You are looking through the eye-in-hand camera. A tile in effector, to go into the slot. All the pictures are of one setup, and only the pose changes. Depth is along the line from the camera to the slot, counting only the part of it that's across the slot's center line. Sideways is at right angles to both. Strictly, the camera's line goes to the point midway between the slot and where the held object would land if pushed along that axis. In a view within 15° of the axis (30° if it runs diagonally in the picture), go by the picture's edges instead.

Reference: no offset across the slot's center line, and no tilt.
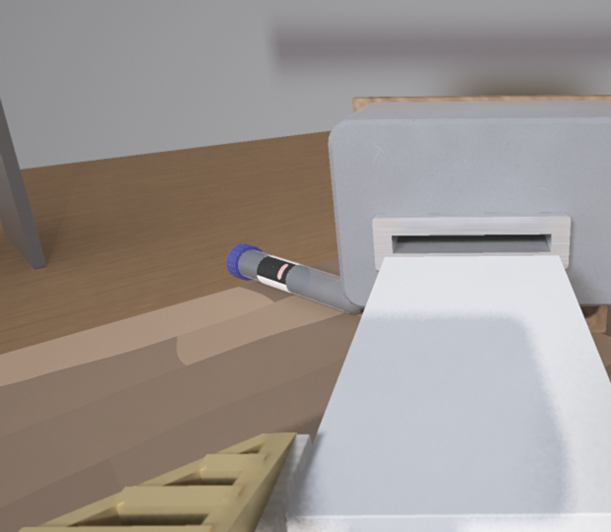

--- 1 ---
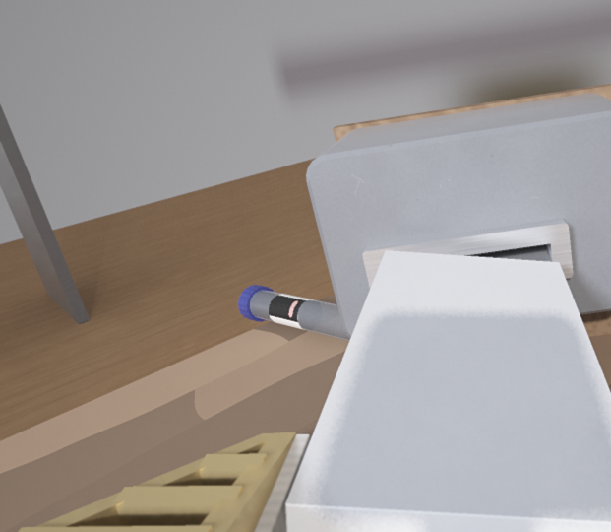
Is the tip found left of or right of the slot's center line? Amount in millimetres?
Right, 1.0 mm
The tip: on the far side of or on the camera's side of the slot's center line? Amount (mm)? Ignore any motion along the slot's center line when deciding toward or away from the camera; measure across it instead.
Camera's side, 2.8 mm
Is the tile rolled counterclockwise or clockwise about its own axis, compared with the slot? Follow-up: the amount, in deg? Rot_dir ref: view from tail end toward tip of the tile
Clockwise, 13 degrees
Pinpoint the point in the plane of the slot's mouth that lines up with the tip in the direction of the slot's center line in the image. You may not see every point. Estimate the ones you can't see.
[471, 255]

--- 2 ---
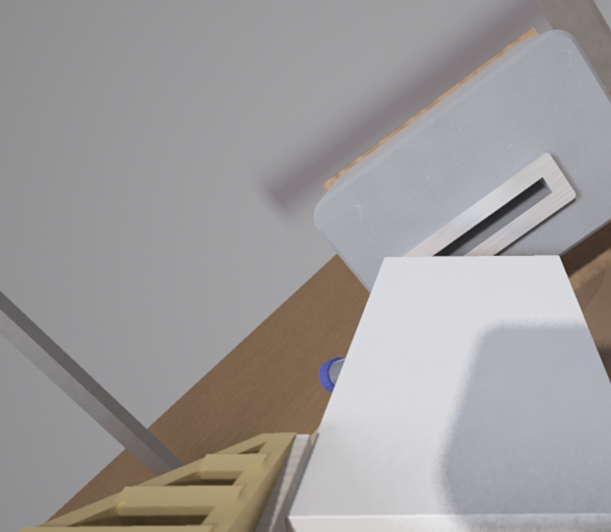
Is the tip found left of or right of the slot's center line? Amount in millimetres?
Left, 6.6 mm
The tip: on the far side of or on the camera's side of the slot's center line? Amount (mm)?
Far side, 1.9 mm
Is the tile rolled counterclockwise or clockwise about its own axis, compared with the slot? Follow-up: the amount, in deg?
Clockwise, 35 degrees
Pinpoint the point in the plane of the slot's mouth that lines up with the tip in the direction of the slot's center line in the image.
[465, 243]

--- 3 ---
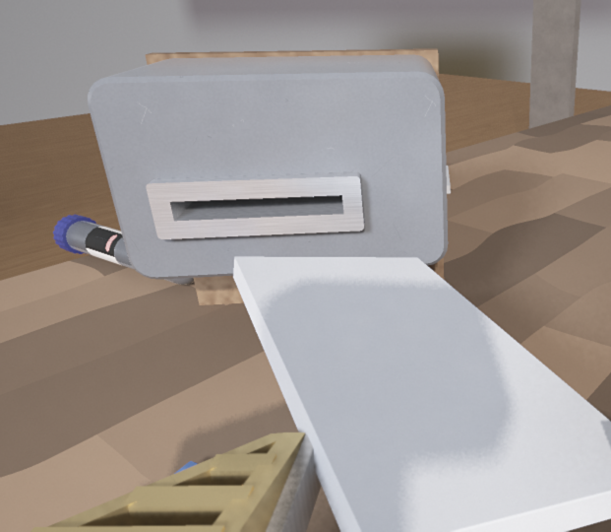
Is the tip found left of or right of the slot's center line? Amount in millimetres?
Right, 23.2 mm
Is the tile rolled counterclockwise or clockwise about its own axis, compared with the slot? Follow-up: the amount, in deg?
Clockwise, 12 degrees
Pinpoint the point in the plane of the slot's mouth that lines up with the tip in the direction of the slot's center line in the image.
[340, 228]

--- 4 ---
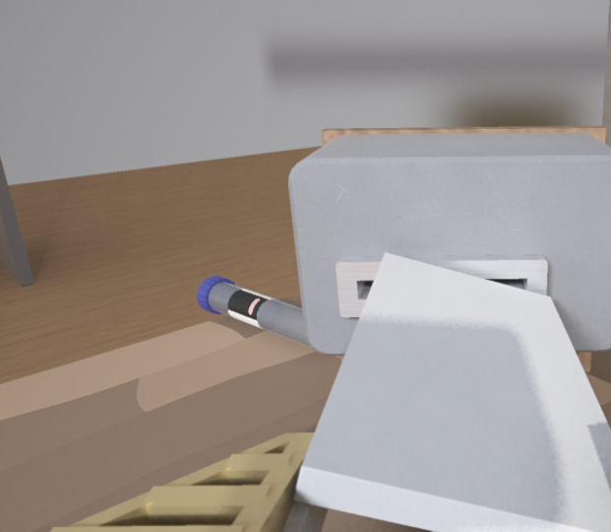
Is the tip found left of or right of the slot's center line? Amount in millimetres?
Right, 6.5 mm
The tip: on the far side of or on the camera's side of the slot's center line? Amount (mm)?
Camera's side, 3.2 mm
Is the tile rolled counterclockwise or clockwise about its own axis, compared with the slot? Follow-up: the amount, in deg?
Clockwise, 17 degrees
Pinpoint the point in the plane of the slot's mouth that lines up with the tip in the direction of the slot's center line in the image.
[466, 279]

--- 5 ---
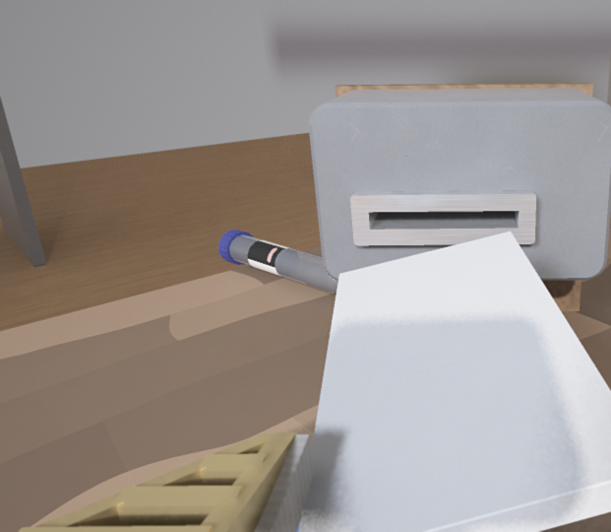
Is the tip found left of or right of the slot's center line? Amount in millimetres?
Left, 2.7 mm
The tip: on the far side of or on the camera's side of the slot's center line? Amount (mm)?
Far side, 2.3 mm
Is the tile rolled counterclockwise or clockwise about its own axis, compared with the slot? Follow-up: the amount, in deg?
Counterclockwise, 12 degrees
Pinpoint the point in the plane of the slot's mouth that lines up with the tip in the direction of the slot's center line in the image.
[434, 225]

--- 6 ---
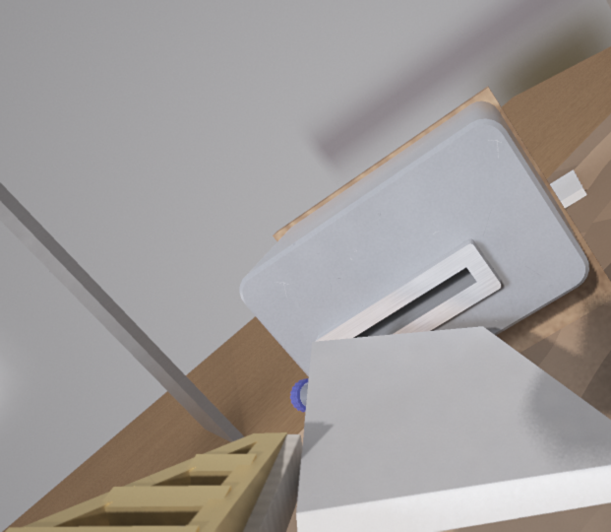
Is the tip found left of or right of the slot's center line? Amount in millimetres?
Right, 0.2 mm
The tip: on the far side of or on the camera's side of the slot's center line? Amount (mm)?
Far side, 0.2 mm
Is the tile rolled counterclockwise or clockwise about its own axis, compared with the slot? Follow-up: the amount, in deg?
Clockwise, 33 degrees
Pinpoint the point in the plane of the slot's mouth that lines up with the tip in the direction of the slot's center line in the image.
[406, 315]

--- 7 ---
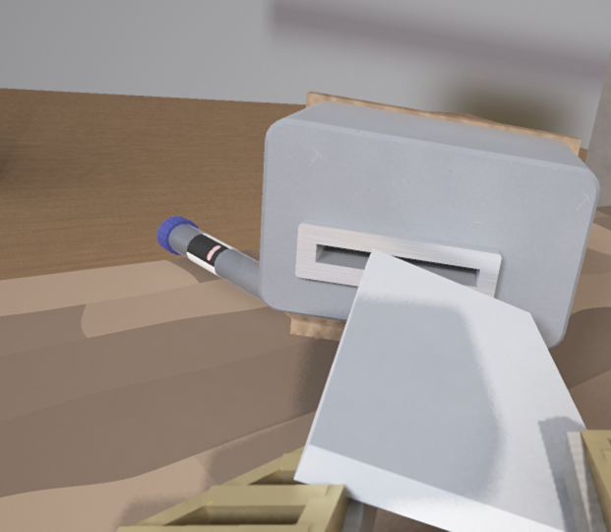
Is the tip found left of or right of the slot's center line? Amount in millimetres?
Right, 15.6 mm
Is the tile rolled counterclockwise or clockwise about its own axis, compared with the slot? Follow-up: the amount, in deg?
Clockwise, 15 degrees
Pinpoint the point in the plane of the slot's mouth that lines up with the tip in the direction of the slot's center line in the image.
[450, 274]
